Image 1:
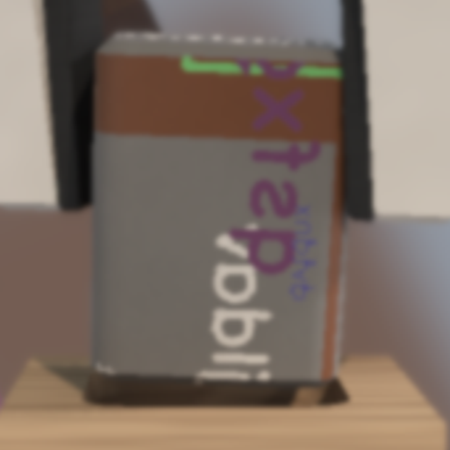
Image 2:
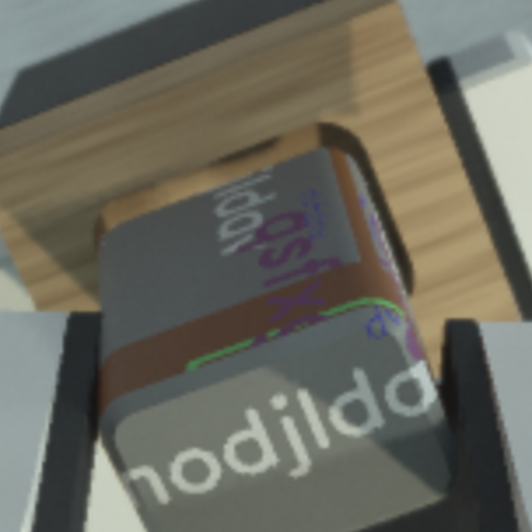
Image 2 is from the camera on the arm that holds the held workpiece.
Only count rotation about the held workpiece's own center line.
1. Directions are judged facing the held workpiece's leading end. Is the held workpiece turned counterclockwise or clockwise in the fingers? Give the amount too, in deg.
clockwise, 22°
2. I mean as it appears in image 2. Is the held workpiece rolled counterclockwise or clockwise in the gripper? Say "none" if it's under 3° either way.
counterclockwise
